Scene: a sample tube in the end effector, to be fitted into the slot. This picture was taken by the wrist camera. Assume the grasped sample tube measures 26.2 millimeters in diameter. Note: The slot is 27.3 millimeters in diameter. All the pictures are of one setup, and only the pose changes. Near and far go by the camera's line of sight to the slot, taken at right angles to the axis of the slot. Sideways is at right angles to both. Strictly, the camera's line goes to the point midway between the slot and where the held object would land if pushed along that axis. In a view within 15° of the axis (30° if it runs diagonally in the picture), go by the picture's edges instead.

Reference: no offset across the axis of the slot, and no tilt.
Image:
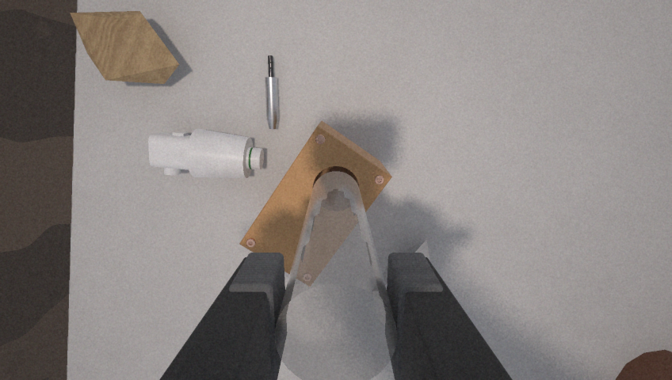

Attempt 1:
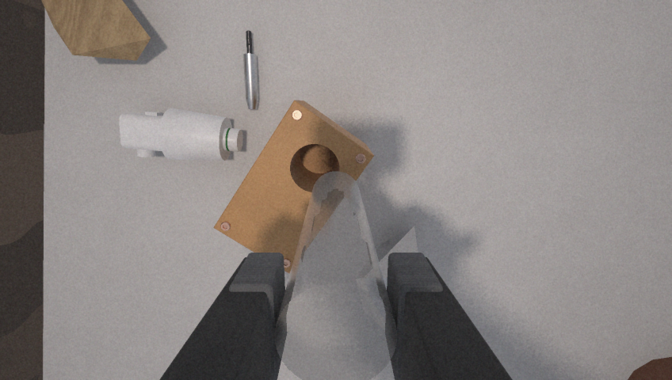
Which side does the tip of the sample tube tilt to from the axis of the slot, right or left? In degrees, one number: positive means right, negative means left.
0

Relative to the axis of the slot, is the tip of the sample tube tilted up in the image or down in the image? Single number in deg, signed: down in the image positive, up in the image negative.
0

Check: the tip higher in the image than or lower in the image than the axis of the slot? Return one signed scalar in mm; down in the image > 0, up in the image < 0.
+14

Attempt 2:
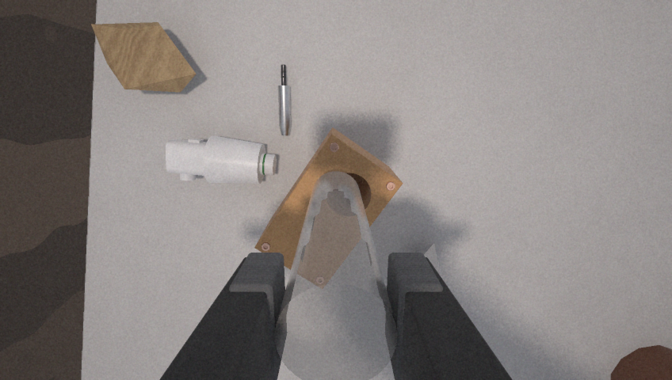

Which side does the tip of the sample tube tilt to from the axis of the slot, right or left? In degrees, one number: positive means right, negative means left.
0

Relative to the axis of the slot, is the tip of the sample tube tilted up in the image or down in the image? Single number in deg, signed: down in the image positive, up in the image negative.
0

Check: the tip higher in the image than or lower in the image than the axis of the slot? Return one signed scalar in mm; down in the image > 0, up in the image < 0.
-5

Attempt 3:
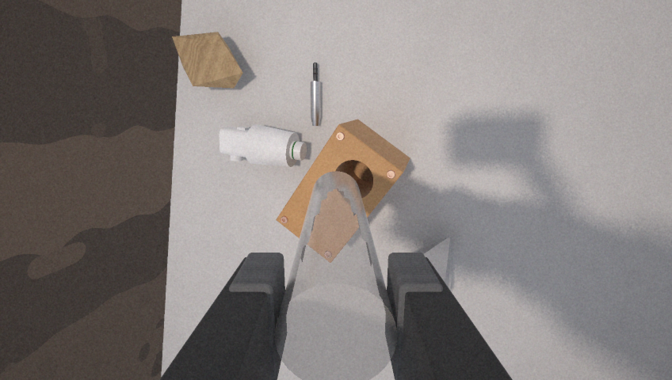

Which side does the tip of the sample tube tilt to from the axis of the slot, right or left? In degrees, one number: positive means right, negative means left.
-17

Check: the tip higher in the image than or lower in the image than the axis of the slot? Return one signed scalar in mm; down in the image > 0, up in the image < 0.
-2

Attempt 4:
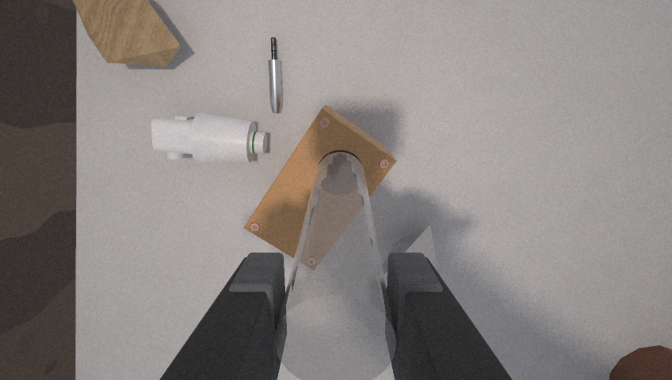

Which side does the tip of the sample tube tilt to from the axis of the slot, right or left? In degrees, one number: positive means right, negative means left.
+1

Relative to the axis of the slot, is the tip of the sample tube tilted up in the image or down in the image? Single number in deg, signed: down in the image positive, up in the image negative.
-4

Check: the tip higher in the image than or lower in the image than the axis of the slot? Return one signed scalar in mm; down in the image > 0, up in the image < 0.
-2

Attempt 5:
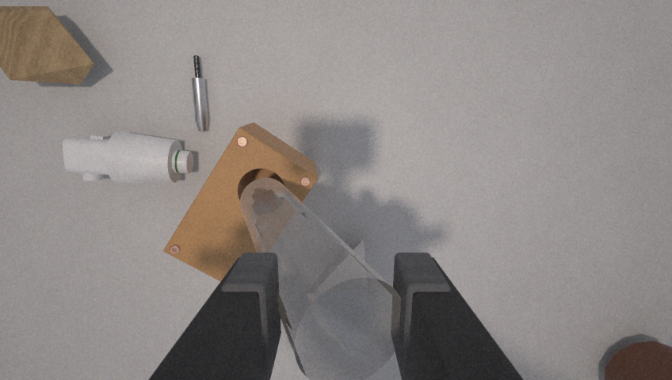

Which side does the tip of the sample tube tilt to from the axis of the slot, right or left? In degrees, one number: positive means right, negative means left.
-14

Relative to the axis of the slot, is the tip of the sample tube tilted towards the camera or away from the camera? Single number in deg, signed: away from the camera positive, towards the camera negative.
+8

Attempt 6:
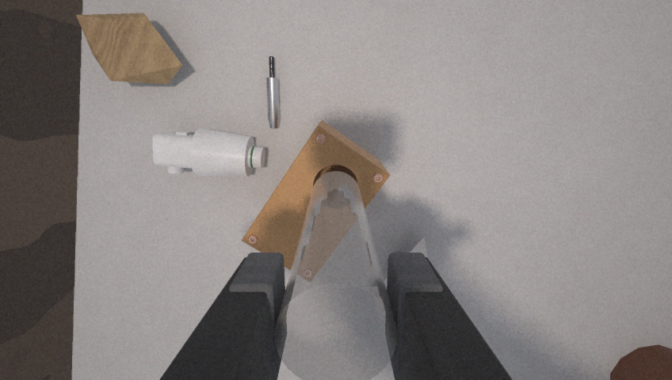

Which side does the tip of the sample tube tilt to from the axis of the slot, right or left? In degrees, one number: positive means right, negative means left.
0

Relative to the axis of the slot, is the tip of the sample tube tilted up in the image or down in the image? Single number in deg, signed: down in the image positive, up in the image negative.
0

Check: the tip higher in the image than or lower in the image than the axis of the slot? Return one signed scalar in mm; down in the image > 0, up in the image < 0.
0

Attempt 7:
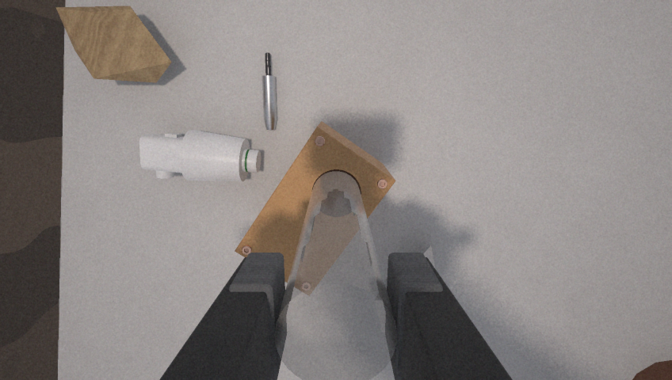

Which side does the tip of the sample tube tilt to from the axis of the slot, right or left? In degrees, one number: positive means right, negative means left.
0

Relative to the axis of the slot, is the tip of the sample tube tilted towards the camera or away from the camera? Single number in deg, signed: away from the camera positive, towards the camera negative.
0

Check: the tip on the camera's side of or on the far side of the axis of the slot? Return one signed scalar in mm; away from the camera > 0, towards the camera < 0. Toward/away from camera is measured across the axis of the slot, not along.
0
